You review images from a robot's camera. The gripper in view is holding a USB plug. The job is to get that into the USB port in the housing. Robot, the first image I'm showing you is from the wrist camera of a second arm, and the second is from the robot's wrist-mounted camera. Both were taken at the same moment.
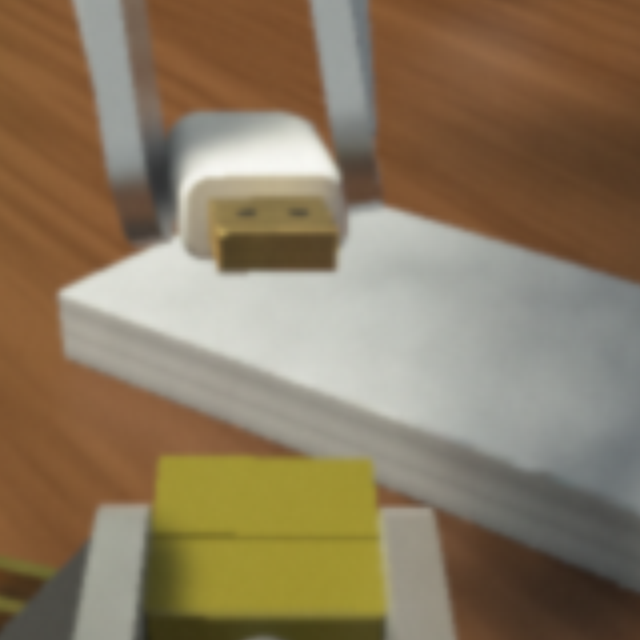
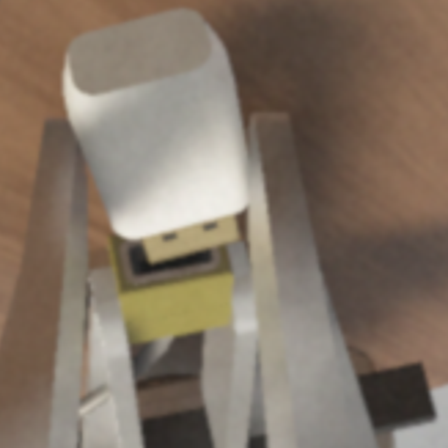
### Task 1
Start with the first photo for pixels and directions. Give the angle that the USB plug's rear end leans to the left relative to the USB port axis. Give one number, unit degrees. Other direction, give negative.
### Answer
7
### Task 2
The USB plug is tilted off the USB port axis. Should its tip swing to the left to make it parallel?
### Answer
Yes
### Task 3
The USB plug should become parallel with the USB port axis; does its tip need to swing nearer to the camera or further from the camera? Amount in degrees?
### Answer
5 degrees further
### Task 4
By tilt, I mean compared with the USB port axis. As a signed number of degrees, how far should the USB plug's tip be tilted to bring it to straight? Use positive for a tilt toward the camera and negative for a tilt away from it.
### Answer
-5°
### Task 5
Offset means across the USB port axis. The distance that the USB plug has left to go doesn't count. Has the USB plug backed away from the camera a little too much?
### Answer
No
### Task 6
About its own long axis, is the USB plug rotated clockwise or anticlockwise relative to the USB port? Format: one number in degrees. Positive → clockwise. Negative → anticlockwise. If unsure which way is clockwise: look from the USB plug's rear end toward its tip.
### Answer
-1
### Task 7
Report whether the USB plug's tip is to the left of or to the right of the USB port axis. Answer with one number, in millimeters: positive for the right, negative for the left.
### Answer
1.2
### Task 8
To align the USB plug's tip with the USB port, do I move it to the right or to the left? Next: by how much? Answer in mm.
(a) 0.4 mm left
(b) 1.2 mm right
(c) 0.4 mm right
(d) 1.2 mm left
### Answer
d
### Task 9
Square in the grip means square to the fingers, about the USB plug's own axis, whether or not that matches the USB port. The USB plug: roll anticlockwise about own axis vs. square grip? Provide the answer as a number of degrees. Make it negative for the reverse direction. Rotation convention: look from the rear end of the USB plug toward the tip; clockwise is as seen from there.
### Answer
11
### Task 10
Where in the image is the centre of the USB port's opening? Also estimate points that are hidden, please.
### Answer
(265, 508)
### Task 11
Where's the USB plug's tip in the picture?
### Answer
(278, 251)
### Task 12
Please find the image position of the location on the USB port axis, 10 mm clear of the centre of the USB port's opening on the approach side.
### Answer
(265, 451)
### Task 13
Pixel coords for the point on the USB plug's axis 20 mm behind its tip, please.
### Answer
(256, 195)
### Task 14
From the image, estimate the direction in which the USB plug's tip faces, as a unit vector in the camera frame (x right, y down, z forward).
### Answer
[0.12, 0.47, -0.87]
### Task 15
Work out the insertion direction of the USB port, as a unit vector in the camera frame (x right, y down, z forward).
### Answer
[0.00, 0.55, -0.83]
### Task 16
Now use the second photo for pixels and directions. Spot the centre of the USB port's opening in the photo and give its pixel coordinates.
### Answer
(170, 254)
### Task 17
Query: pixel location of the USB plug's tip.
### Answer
(191, 236)
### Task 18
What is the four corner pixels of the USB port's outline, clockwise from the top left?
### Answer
(126, 246), (206, 231), (213, 262), (132, 277)
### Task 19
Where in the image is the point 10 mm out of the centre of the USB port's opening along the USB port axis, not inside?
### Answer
(169, 228)
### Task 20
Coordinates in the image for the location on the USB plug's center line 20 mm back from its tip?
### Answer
(169, 159)
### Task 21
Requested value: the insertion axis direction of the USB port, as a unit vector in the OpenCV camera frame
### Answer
[-0.01, 0.42, 0.91]
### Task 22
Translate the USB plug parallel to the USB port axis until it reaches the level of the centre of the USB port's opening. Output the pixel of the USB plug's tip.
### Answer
(191, 317)
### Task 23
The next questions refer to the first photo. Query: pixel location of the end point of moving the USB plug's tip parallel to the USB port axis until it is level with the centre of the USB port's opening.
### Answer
(279, 397)
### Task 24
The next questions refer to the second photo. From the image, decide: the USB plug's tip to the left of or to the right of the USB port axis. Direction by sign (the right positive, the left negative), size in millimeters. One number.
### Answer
3.1
